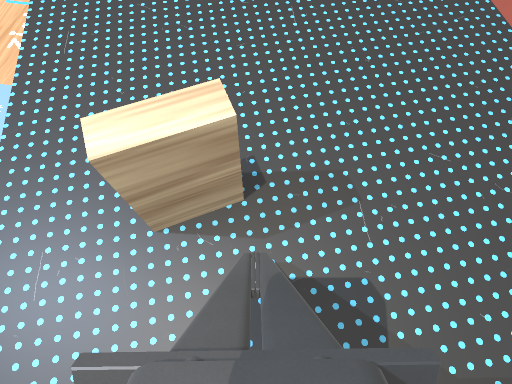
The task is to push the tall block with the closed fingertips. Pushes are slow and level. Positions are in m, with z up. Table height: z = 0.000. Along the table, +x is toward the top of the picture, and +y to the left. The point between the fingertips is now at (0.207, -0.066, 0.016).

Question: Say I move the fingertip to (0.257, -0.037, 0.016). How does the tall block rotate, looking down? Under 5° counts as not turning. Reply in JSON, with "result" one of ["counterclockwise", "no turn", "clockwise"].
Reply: {"result": "counterclockwise"}

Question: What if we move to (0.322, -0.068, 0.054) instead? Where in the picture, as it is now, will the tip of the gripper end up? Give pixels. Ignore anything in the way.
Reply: (259, 45)

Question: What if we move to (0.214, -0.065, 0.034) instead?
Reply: (253, 234)
